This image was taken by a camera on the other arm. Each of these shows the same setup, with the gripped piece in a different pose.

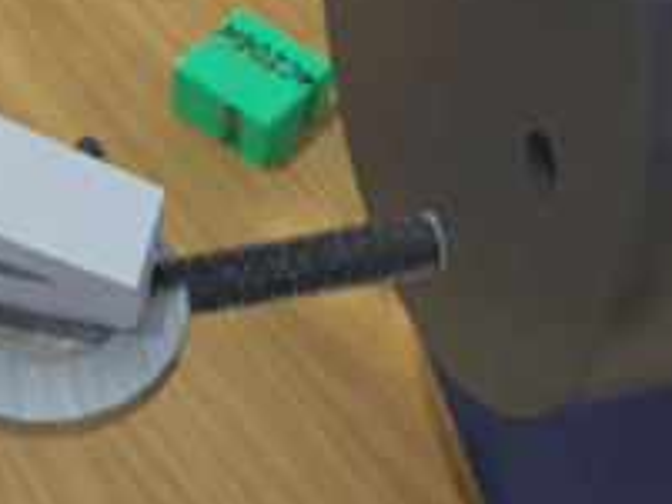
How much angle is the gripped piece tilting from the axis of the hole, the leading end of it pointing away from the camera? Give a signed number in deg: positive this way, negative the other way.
-1

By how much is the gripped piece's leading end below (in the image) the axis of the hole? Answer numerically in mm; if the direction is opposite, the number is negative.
4
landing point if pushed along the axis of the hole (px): [574, 216]

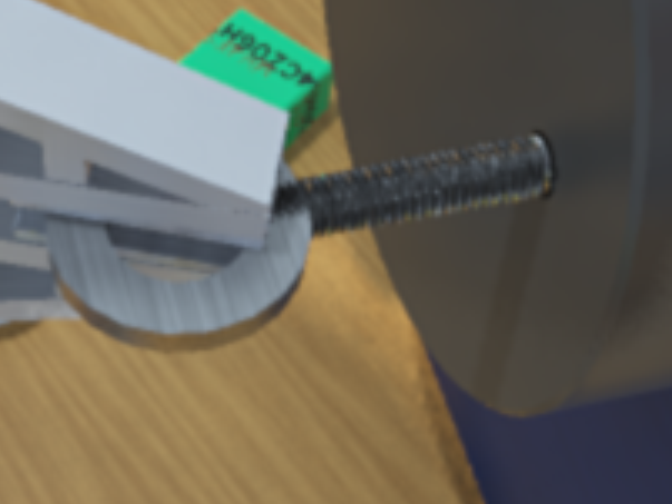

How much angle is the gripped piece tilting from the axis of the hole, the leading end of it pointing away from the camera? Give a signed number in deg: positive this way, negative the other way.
0

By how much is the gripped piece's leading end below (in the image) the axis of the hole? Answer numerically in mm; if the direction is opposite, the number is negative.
0
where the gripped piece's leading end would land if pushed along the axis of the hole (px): [540, 164]

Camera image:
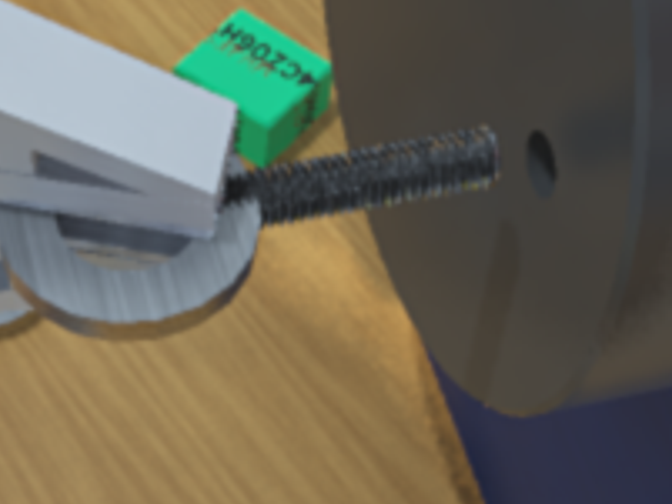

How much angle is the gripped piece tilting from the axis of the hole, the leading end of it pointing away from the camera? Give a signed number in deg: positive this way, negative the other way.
0

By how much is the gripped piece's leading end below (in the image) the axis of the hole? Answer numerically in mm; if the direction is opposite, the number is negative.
-1
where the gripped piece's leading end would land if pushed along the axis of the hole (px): [533, 148]

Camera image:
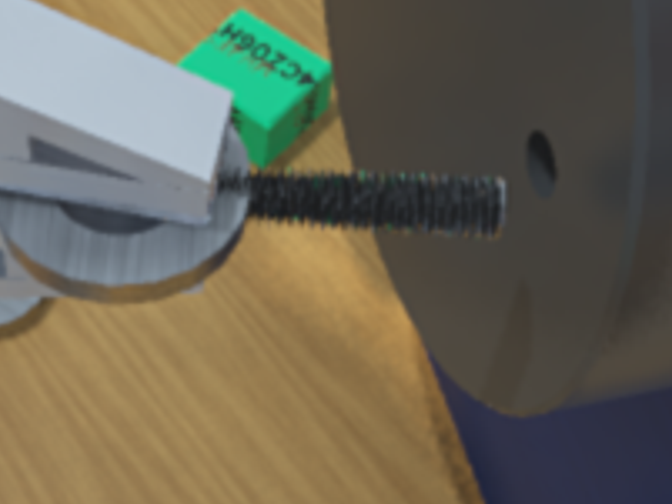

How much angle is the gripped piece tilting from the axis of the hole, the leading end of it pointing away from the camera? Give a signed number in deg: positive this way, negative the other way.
-11

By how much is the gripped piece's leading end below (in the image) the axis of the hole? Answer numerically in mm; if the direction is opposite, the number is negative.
3
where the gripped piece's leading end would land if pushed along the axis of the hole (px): [557, 197]

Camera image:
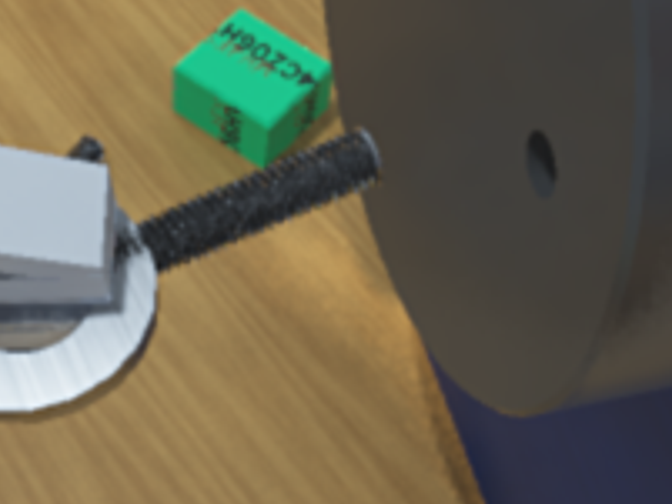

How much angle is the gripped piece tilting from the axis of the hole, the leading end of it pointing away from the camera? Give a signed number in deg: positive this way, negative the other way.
-1

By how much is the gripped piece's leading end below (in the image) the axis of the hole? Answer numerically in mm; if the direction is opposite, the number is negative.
-3
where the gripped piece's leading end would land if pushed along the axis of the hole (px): [522, 126]
